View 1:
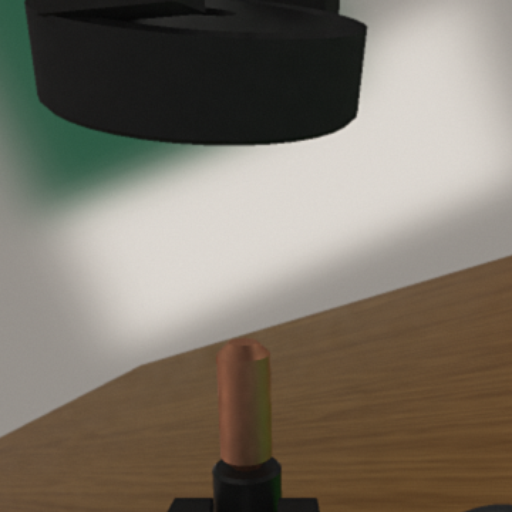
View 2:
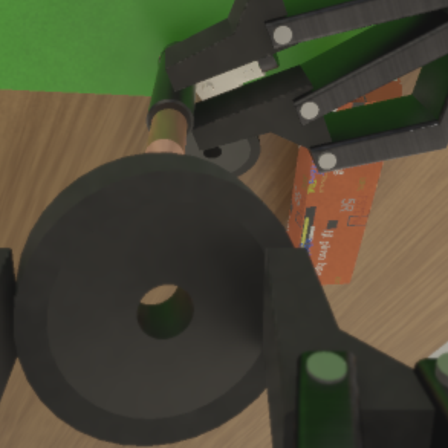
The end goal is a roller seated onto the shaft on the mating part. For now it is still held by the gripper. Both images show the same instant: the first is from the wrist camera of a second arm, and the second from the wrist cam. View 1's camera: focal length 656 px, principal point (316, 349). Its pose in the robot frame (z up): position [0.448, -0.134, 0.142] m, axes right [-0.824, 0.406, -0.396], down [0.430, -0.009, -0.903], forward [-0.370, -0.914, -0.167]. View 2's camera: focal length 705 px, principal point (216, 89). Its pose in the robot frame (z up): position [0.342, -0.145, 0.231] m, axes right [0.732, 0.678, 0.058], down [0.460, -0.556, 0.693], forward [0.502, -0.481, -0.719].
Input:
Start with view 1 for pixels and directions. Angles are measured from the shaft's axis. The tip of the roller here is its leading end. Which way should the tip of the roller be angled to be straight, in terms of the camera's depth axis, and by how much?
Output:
Toward the camera, 17°
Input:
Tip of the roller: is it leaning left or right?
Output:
Left.
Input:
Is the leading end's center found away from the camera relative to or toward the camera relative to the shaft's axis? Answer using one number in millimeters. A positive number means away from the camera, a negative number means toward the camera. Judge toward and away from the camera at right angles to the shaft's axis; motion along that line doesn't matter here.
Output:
1.8
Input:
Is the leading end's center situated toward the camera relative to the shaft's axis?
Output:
no
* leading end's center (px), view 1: (204, 102)
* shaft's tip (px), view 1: (242, 341)
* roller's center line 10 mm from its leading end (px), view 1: (203, 27)
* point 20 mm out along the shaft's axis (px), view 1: (238, 215)
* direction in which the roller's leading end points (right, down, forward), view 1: [-0.08, 0.84, 0.54]
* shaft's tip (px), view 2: (163, 161)
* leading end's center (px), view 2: (153, 279)
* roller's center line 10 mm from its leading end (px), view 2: (163, 306)
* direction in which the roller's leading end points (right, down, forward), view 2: [-0.24, -0.16, 0.96]
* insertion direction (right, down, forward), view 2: [0.00, -0.34, 0.94]
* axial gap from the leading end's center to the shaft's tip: 36.3 mm
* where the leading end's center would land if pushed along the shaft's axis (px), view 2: (167, 180)
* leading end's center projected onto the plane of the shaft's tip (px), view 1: (214, 340)
